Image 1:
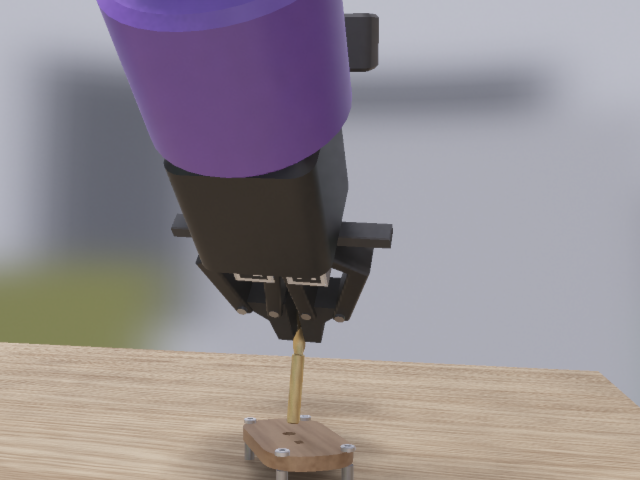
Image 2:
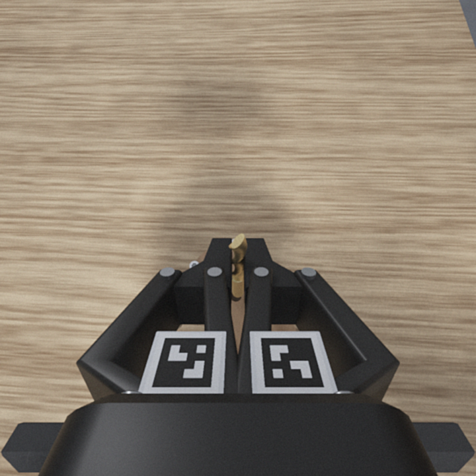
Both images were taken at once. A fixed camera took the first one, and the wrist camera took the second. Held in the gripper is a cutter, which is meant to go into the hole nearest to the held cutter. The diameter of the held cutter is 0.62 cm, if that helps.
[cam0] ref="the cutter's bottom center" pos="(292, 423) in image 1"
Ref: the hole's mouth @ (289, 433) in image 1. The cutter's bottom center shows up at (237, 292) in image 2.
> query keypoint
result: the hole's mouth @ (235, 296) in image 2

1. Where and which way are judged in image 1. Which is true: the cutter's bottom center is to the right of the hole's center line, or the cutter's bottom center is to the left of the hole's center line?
Right
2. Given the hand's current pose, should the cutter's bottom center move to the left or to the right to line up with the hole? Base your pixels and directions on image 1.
Left
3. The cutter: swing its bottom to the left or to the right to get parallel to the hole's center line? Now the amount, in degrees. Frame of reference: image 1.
Right, 4 degrees
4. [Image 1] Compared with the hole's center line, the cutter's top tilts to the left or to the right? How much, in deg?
Right, 4 degrees
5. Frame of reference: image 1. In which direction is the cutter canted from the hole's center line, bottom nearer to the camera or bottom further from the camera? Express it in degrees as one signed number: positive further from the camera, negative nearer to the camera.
-3
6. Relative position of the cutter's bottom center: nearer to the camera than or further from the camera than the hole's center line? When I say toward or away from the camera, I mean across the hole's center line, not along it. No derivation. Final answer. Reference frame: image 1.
Further
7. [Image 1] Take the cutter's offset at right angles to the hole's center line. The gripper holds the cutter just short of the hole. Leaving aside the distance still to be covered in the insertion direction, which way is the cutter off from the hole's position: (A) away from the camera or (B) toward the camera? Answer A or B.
A
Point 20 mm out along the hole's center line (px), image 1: (289, 390)
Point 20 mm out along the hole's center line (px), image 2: (233, 289)
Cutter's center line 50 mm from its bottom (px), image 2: (237, 262)
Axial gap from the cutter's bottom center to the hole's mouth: 4.7 mm
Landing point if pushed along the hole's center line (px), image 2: (238, 293)
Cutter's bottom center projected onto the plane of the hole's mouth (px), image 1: (292, 433)
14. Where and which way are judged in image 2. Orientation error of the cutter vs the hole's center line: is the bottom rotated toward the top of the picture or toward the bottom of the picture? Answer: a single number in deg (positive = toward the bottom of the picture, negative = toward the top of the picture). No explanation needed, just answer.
4
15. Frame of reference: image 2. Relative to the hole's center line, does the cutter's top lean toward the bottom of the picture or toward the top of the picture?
Up
